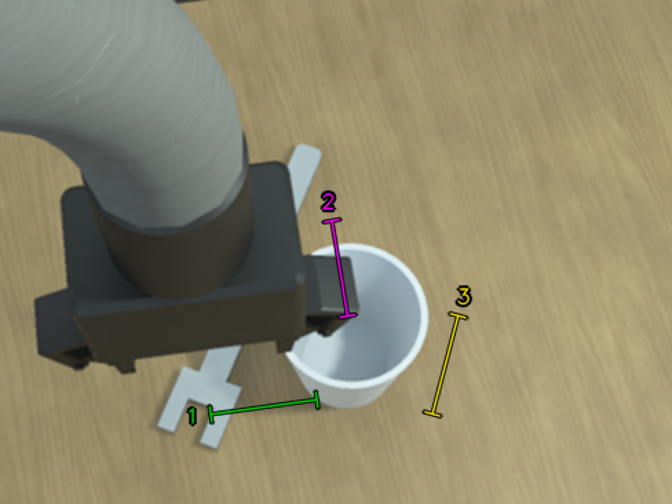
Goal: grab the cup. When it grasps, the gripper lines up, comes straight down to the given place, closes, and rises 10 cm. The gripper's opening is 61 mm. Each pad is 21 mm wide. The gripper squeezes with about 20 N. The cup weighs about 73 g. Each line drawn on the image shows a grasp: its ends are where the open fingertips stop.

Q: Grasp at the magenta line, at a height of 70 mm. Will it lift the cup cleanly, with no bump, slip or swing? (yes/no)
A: yes
